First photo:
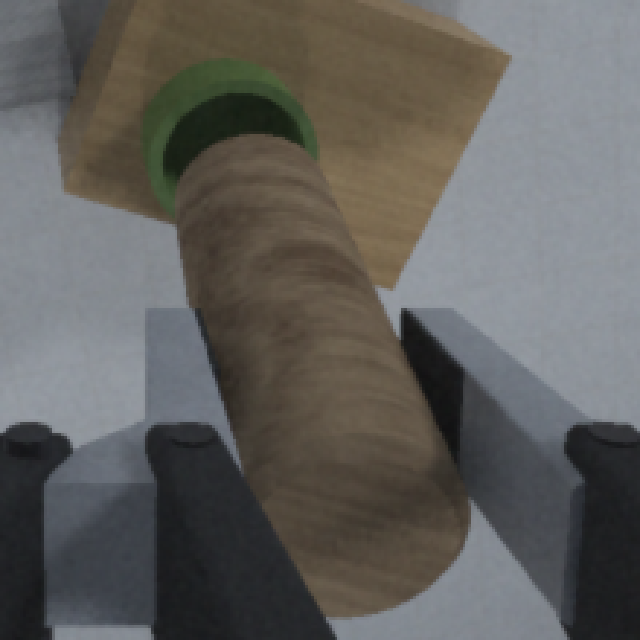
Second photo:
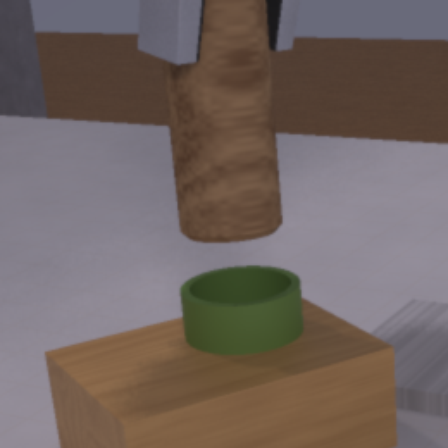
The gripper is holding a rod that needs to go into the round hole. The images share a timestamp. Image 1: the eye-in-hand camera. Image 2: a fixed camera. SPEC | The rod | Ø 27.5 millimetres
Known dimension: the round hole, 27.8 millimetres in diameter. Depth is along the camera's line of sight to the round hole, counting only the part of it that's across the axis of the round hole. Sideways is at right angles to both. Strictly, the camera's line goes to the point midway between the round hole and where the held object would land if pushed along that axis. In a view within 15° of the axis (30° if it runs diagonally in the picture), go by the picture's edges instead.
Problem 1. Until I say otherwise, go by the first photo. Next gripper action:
Swing the rod's back end 5° to the right, pivoting on its tip. Move the rod 0.7 mm to the right and 1.2 mm toward the viewer. Then slide it straight in.
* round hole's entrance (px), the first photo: [234, 161]
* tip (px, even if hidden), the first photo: [249, 198]
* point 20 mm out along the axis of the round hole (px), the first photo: [257, 204]
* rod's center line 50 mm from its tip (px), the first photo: [301, 373]
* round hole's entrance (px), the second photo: [240, 285]
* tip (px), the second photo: [232, 233]
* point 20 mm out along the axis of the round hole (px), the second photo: [233, 213]
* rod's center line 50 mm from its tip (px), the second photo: [214, 39]
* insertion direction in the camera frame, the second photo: [0.06, 0.90, 0.42]
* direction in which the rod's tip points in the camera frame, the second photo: [0.07, 0.94, 0.33]
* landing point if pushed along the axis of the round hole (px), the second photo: [236, 284]
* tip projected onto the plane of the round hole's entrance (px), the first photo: [233, 168]
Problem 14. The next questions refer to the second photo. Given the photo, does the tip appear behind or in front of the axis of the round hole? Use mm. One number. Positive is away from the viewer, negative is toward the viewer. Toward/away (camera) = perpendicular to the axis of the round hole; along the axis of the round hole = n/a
1.0
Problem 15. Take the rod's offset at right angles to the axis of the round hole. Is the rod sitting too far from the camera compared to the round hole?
Yes
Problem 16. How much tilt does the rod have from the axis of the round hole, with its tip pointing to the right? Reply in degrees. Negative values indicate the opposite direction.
0
